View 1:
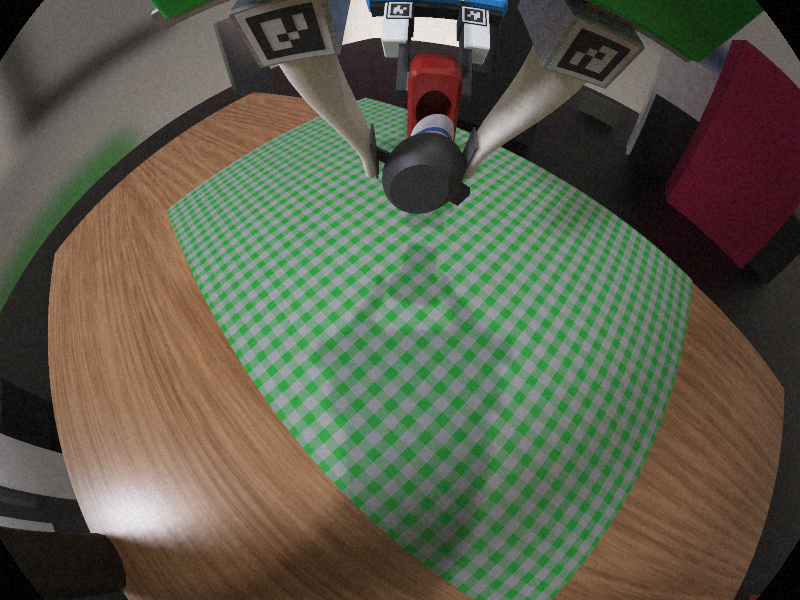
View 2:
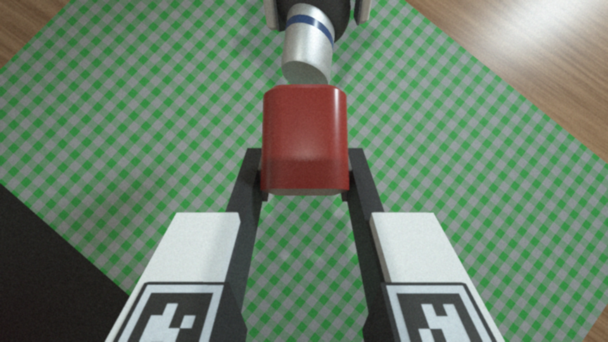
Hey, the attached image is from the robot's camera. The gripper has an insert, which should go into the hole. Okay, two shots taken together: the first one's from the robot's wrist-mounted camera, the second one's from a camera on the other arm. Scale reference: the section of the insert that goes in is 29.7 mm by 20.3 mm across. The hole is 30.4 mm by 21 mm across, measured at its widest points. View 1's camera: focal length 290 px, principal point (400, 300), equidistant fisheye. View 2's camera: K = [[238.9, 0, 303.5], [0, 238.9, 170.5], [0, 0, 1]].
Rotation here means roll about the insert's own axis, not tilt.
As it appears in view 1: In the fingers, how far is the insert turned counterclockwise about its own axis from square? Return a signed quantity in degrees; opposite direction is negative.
-27
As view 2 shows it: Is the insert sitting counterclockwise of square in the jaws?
Yes
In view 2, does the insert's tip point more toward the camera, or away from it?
Toward
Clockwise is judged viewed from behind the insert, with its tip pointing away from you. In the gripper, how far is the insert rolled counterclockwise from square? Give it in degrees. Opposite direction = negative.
-27
